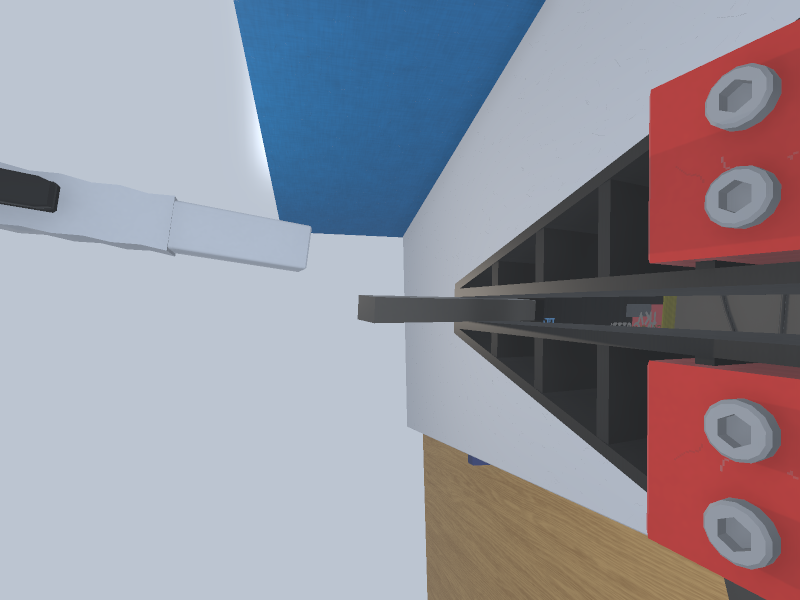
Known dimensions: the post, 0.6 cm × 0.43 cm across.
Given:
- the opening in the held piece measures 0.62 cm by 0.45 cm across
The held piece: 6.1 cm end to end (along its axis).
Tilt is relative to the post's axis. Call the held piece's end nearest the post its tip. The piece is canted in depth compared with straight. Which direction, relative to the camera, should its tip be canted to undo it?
Away from the camera
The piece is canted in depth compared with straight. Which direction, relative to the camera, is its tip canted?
Toward the camera
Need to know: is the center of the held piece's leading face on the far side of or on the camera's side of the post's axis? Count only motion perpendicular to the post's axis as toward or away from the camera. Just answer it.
far side
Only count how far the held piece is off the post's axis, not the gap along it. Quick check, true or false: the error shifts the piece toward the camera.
False
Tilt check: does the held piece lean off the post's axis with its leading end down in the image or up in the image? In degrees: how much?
down, 6°
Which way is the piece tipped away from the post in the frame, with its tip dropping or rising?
dropping
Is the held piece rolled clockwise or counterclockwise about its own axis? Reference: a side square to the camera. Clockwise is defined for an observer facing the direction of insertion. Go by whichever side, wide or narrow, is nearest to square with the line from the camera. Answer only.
counterclockwise
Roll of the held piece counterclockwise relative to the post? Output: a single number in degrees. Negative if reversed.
3
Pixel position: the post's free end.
(366, 308)
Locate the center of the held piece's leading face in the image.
(305, 250)
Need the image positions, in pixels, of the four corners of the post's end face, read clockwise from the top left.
(358, 294), (375, 297), (374, 323), (357, 319)
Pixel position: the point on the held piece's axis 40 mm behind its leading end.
(72, 210)
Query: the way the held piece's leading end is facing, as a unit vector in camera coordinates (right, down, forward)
[0.93, 0.13, 0.35]
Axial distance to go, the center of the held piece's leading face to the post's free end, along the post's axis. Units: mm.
3 mm
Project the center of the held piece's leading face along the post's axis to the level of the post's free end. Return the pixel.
(320, 251)
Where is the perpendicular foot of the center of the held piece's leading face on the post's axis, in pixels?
(348, 308)
